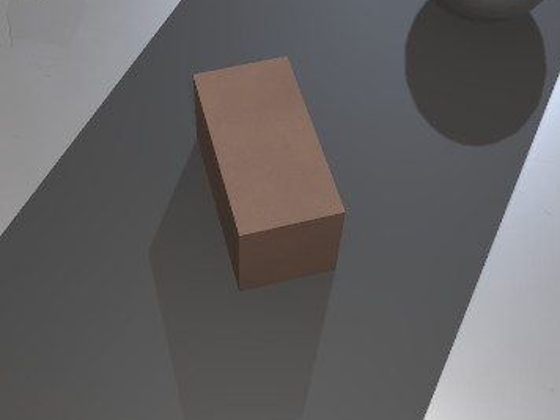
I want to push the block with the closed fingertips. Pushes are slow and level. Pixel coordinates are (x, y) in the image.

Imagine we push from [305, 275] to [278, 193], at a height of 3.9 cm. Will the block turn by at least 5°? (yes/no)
no
